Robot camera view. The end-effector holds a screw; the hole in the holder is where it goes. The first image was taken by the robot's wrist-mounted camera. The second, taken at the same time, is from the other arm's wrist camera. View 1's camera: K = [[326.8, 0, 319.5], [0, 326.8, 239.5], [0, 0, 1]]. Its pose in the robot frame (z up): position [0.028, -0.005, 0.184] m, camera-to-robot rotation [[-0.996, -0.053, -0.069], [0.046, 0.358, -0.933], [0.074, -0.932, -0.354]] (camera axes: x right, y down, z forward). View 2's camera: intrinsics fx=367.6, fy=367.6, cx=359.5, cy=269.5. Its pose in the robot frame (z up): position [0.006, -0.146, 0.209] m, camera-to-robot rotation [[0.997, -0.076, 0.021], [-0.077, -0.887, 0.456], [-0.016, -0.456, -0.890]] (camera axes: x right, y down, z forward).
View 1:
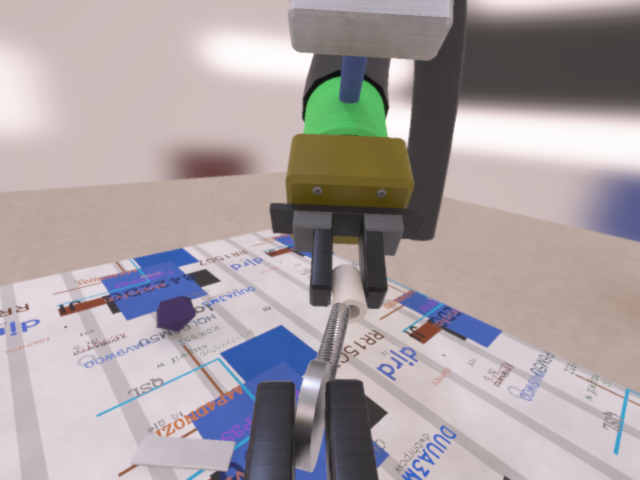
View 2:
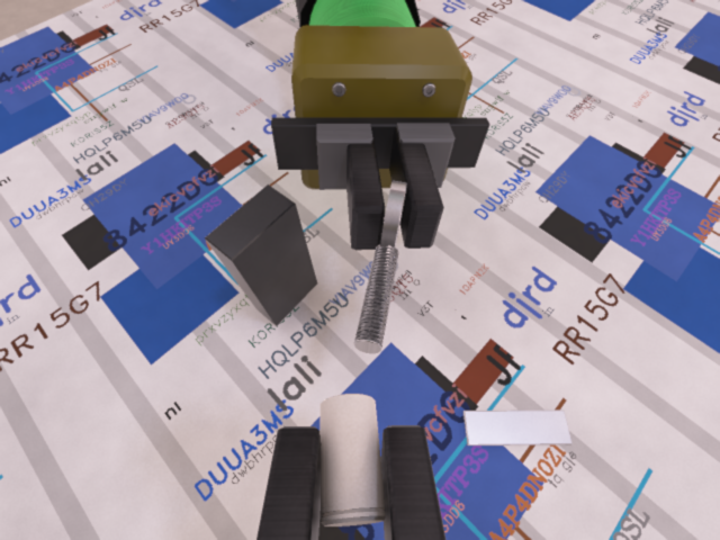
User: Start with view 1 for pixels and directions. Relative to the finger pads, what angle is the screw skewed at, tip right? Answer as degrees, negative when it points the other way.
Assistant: 15.5
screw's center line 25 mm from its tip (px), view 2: (382, 274)
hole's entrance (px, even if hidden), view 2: (347, 402)
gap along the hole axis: 10.7 mm
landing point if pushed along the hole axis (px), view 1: (339, 292)
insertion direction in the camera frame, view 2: [0.07, 0.79, -0.61]
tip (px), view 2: (367, 347)
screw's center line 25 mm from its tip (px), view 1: (328, 357)
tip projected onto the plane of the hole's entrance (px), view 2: (371, 386)
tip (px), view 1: (341, 309)
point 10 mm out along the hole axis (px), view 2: (345, 368)
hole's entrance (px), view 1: (350, 312)
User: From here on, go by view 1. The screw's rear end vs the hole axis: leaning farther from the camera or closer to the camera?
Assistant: closer
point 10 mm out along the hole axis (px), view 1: (353, 328)
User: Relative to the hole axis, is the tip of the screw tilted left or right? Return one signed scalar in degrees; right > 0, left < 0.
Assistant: 15.1
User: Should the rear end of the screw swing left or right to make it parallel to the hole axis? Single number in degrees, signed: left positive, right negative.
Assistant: -15.1
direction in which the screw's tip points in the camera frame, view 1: [0.24, -0.48, 0.84]
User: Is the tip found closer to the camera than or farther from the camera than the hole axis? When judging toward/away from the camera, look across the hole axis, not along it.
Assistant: closer
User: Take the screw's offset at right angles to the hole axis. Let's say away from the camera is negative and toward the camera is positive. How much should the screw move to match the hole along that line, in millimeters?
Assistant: -12.5 mm
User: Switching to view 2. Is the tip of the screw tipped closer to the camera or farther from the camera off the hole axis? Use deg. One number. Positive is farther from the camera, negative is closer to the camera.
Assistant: 0.2
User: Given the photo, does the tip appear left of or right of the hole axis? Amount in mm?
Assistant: 6.5 mm right
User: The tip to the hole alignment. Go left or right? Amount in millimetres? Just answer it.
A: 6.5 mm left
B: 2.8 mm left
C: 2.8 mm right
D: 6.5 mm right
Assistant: A
